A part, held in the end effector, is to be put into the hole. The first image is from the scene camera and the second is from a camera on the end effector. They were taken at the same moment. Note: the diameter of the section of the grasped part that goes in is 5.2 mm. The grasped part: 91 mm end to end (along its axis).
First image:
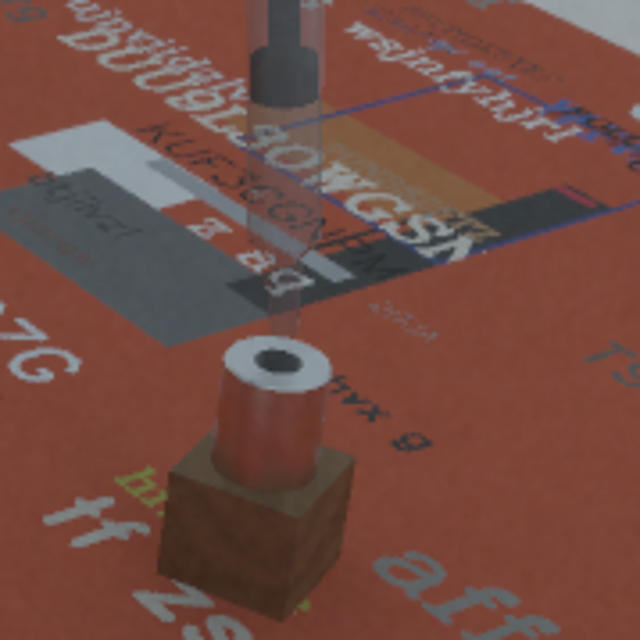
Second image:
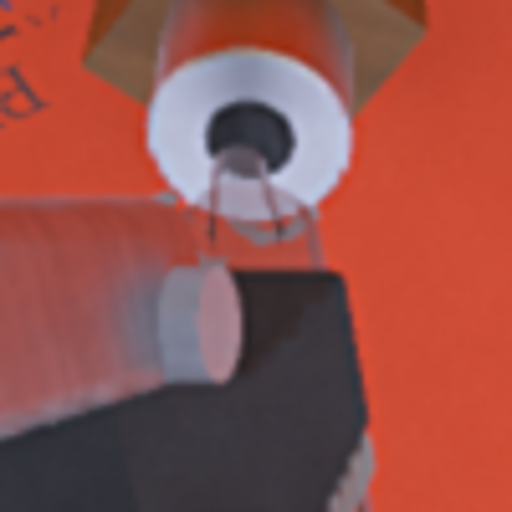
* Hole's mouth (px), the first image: (278, 361)
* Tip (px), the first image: (284, 331)
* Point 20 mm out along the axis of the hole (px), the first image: (296, 240)
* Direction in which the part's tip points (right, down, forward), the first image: [0.09, 0.92, 0.39]
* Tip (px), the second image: (239, 171)
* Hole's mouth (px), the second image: (250, 140)
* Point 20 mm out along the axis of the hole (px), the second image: (240, 263)
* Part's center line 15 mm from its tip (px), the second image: (247, 246)
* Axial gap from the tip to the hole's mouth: 5.4 mm
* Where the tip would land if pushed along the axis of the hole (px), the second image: (241, 140)
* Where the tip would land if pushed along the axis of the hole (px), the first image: (279, 363)

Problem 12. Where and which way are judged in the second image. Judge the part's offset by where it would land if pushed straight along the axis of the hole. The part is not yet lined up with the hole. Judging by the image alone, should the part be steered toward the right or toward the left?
Toward the right

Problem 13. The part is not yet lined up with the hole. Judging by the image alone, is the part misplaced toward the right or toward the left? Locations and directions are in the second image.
Toward the left

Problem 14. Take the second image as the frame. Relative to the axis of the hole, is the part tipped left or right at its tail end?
Right

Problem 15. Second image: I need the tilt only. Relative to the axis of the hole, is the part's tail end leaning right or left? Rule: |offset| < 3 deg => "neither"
Right

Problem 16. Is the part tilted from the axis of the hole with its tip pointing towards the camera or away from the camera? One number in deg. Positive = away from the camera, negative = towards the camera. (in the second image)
+7
